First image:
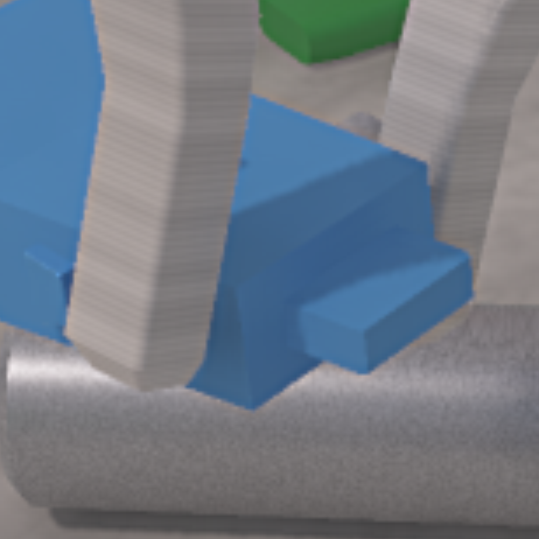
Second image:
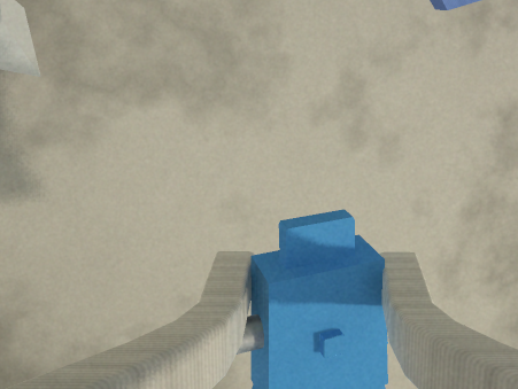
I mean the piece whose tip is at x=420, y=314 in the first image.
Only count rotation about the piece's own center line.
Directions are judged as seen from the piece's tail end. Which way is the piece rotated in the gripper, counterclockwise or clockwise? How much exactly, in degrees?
22° clockwise
